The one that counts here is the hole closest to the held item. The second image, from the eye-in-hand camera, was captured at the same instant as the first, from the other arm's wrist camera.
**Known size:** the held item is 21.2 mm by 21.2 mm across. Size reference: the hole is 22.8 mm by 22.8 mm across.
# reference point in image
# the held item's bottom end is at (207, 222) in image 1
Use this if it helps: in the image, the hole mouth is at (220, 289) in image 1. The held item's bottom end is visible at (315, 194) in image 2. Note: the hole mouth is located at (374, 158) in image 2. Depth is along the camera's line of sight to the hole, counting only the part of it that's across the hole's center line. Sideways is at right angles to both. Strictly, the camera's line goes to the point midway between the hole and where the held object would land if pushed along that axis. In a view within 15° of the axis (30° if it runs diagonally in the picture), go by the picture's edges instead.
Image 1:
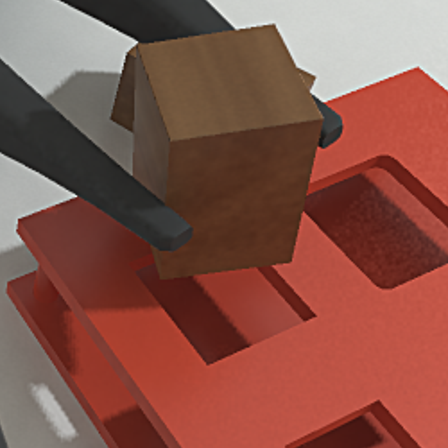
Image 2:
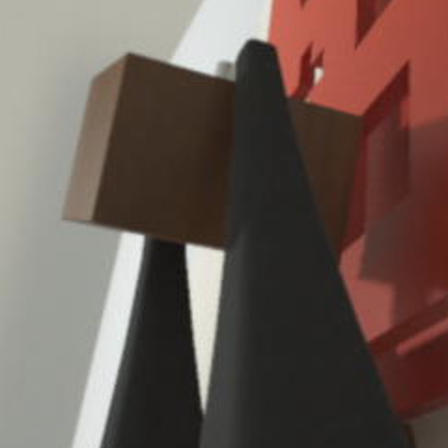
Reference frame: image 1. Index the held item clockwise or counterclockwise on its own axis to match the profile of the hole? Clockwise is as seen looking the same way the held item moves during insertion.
Counterclockwise
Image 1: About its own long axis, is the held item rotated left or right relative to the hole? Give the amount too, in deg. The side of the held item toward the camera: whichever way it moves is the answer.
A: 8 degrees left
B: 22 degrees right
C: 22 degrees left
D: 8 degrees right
C
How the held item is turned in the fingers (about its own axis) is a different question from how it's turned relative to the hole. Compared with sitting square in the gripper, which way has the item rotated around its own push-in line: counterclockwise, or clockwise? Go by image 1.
It has rotated clockwise, by 30 degrees.
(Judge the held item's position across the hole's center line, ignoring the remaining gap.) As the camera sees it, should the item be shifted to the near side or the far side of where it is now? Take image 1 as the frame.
the near side
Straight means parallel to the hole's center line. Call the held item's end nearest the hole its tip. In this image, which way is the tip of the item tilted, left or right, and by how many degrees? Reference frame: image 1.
Right, 9 degrees
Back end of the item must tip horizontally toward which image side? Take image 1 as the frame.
Right
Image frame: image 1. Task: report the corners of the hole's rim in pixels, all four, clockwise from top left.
(127, 263), (231, 220), (317, 316), (207, 365)
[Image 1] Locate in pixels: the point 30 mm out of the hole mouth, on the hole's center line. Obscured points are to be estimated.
(270, 177)
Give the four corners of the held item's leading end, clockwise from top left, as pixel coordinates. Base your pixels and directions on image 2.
(295, 131), (364, 117), (339, 271), (272, 261)
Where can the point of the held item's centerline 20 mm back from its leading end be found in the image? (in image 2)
(189, 164)
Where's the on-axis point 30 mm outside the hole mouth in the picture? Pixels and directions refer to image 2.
(186, 110)
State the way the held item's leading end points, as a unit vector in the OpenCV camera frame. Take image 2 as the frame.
[0.92, 0.23, 0.32]
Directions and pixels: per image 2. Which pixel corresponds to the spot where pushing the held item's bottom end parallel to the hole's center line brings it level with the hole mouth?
(371, 208)
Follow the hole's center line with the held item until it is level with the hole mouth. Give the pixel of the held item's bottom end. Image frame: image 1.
(195, 253)
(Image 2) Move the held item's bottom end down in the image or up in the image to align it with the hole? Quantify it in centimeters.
0.74 cm up
